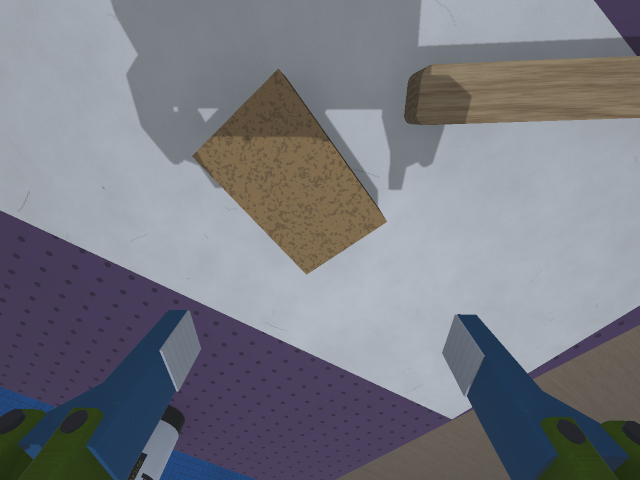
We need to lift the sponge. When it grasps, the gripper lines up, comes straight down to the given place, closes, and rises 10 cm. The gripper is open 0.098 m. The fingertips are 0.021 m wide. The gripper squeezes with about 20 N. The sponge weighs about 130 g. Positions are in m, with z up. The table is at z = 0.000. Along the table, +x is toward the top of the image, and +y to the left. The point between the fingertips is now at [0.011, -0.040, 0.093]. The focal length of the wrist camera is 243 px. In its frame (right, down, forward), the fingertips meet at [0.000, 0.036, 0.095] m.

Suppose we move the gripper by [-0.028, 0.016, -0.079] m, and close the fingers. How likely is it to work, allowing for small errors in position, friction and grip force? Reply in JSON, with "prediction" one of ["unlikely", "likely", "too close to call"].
{"prediction": "unlikely"}

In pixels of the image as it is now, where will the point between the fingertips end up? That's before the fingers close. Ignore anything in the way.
[300, 274]

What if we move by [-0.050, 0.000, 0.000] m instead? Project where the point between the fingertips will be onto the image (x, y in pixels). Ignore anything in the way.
[321, 407]

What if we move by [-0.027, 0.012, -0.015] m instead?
[297, 347]

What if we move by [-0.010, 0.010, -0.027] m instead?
[301, 305]
